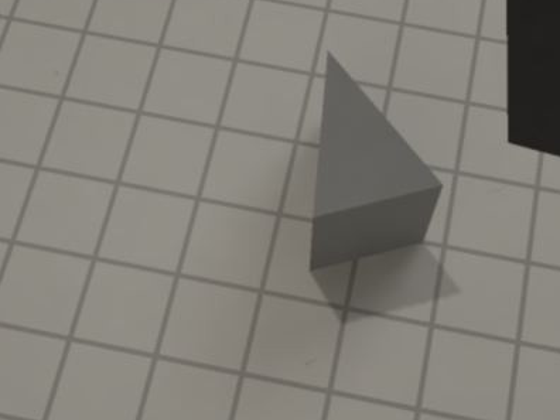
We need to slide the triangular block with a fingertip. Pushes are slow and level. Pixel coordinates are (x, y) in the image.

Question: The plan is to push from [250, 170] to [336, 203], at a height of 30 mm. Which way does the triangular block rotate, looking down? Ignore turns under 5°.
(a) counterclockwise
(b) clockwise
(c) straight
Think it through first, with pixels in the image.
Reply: In the image, it goes mostly right.
The center of mass is at [355, 181]. Projected to the push's height, it's at [357, 169].
The push's line passes below the center of mass.
Pushing right, below the center of mass, turns it counterclockwise.
Answer: a
